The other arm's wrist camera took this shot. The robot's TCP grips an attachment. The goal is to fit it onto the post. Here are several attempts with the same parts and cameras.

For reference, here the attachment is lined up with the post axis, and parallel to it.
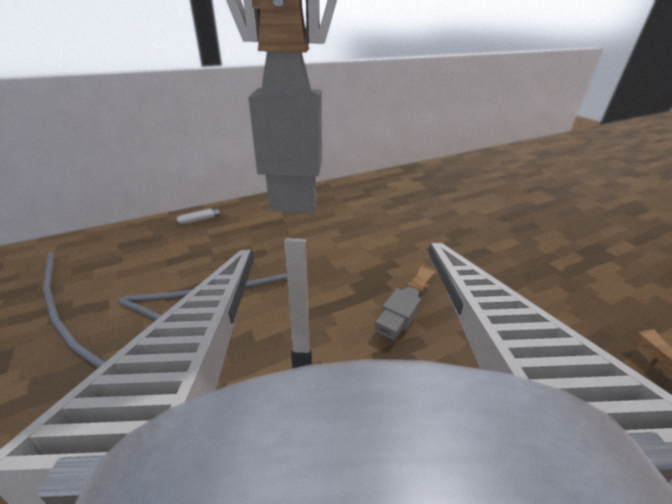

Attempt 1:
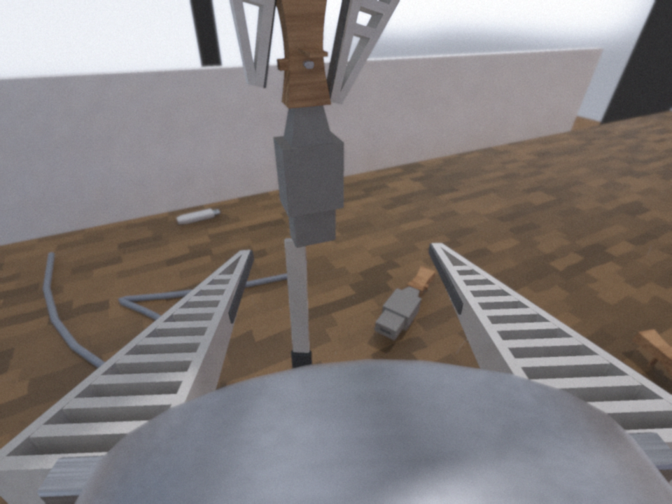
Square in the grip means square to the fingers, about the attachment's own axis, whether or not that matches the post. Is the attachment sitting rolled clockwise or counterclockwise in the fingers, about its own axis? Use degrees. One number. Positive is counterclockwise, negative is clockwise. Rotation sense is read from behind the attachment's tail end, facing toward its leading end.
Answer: 0.3
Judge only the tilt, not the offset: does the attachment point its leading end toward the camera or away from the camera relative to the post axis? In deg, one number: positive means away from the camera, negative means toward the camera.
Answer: -0.3
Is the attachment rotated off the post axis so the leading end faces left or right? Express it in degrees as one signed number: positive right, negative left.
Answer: 1.5

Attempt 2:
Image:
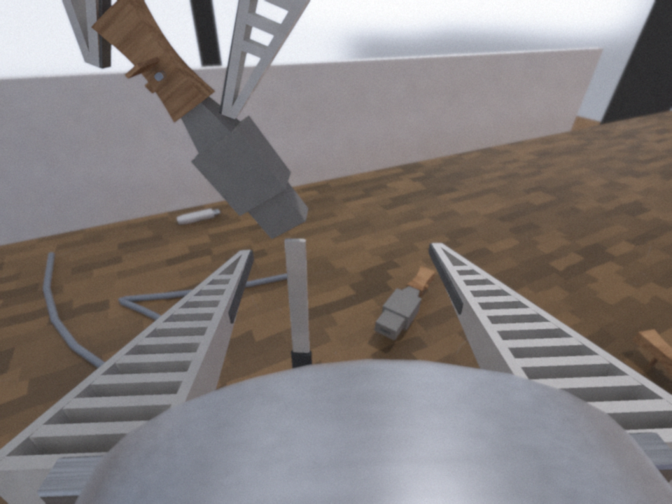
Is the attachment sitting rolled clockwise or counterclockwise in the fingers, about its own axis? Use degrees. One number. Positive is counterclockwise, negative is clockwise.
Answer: 1.6
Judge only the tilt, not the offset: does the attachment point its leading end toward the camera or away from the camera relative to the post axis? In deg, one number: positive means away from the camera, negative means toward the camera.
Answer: -4.9
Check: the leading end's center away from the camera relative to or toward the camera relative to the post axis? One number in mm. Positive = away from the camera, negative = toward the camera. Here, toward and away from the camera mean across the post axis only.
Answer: 0.3
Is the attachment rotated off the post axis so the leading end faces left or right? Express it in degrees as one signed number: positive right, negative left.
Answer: 32.9

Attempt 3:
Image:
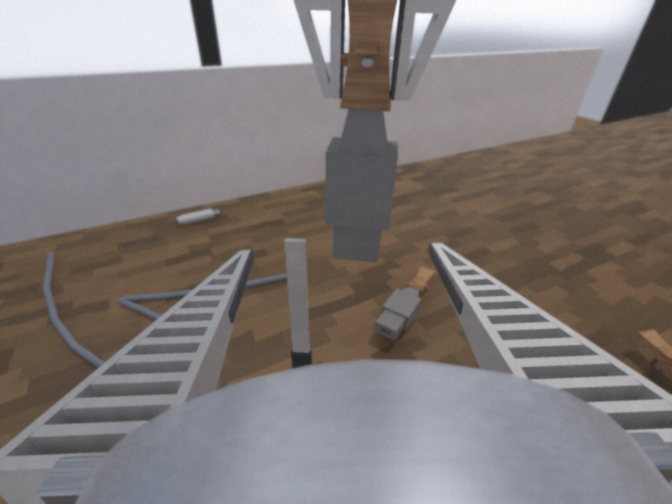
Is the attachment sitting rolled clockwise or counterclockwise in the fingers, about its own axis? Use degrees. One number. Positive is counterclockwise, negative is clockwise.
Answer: -6.3
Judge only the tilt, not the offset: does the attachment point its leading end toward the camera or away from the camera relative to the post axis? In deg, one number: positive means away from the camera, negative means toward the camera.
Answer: 0.0
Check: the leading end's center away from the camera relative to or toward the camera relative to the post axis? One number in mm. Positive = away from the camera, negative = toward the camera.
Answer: -12.4
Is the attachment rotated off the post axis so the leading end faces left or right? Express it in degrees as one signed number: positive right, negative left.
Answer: 0.0
